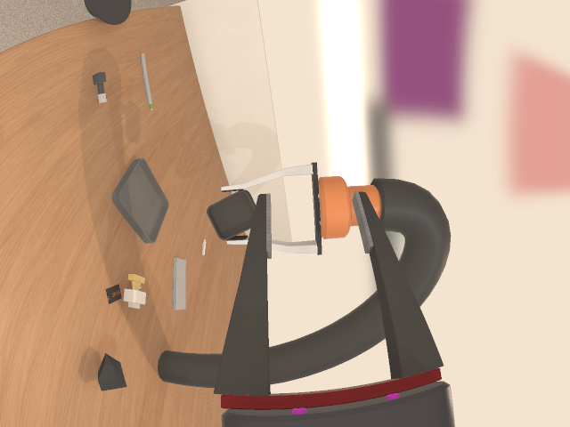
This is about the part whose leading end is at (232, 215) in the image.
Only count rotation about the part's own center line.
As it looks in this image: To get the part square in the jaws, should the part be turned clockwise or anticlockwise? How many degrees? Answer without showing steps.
21° clockwise
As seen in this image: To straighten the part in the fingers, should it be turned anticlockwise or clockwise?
clockwise
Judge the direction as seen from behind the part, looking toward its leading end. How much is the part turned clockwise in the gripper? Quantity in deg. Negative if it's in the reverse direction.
21
